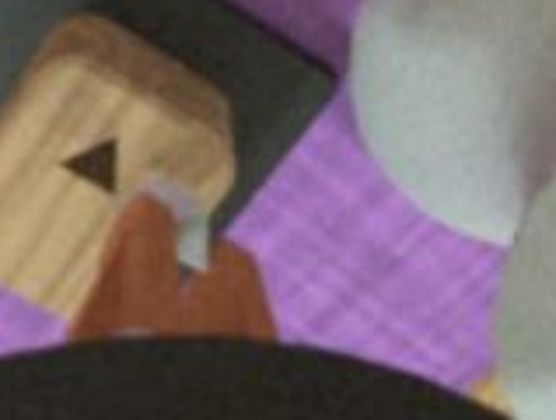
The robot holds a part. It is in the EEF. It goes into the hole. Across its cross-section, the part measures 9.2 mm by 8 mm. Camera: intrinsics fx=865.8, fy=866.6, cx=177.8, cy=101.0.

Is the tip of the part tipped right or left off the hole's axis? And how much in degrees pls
Left, 11°

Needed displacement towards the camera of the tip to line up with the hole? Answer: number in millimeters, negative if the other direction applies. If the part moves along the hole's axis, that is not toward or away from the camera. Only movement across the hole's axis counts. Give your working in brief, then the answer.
Tip at (143, 204), hole at (96, 166)
Gap along the axis ≈ 5.8 mm
Pushed straight in, it lands at (145, 186)
Its miss has a component of 14.0 px farther from the camera
Scale that way ≈ 5.46 px/mm
Offset = 14.0 / 5.46 = 2.6 mm
=> 2.6

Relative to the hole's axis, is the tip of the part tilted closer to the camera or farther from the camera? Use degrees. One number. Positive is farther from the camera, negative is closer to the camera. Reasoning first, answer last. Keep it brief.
Tip at (143, 204)
20 mm back along its center line: (174, 229)
If it were straight, that would be at (138, 280)
The difference has a component of 46.8 px closer to the camera
At about 6.31 px/mm, that's 46.8 / 6.31 = 7.4 mm
Its rear end leans asin(7.4 / 20) = 22° that way, so its tip points farther from the camera
=> 22

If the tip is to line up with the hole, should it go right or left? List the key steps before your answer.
Tip at (143, 204), hole at (96, 166)
Gap along the axis ≈ 5.8 mm
Pushed straight in, it lands at (145, 186)
Its miss has a component of 50.3 px right
Scale that way ≈ 6.21 px/mm
Offset = 50.3 / 6.21 = 8.1 mm
=> Left

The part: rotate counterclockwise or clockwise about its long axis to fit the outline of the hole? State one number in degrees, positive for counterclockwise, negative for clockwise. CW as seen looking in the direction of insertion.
-5

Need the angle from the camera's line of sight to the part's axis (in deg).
15°

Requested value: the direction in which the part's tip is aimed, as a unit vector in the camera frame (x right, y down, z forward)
[-0.24, -0.05, 0.97]
